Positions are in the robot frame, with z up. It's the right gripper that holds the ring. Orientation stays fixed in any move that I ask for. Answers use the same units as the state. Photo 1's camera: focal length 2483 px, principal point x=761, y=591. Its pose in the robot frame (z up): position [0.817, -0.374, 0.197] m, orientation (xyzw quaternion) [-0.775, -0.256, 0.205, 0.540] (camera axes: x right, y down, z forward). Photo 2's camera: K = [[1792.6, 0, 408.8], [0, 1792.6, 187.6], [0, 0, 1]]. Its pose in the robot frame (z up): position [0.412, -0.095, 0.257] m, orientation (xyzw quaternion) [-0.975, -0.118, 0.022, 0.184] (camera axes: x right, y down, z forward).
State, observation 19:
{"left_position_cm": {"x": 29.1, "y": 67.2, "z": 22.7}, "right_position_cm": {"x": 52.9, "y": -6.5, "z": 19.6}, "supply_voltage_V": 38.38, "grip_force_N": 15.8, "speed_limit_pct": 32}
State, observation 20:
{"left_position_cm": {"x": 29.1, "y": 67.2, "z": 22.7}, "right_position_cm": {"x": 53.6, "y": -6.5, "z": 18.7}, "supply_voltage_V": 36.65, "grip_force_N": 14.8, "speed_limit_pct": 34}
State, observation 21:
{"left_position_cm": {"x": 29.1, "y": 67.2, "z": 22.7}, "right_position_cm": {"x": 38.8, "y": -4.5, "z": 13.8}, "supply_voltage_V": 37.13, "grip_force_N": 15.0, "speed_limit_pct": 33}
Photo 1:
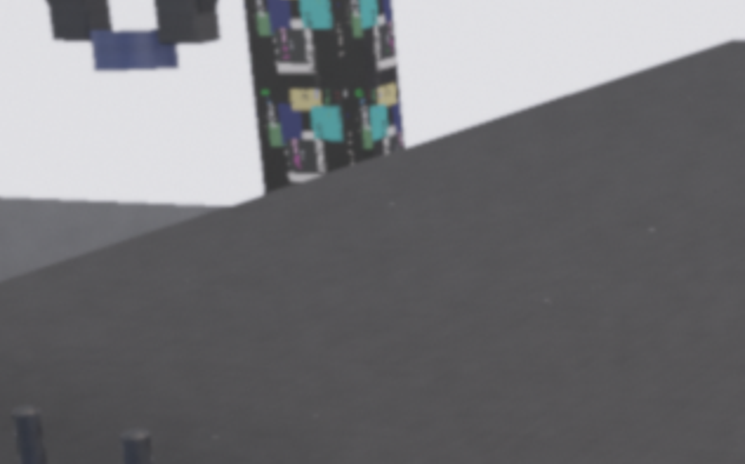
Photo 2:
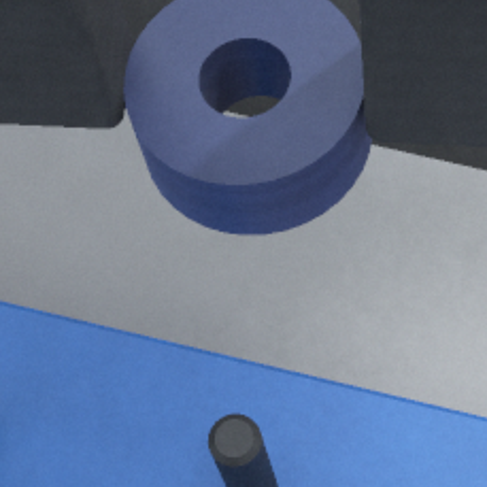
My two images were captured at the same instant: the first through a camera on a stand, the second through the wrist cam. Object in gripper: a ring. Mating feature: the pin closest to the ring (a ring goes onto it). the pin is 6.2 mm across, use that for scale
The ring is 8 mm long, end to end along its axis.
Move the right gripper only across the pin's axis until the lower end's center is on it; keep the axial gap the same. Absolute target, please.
{"x": 38.1, "y": -5.2, "z": 13.8}

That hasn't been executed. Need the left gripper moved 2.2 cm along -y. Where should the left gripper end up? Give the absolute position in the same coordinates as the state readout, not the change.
{"x": 29.1, "y": 65.0, "z": 22.7}
